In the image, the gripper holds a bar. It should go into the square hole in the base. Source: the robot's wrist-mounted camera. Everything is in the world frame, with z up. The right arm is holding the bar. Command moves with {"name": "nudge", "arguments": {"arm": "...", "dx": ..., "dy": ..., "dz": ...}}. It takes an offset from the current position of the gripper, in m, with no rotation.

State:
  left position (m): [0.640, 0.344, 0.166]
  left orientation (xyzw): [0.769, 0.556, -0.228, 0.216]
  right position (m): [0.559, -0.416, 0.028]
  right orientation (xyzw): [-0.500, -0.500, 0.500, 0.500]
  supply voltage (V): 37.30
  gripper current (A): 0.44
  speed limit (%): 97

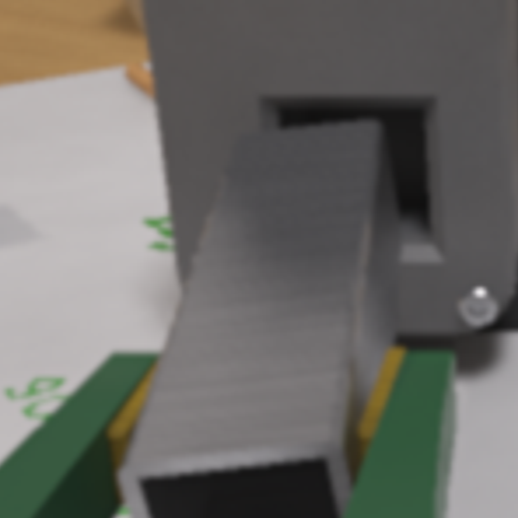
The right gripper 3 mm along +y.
{"name": "nudge", "arguments": {"arm": "right", "dx": 0.000, "dy": 0.003, "dz": 0.000}}
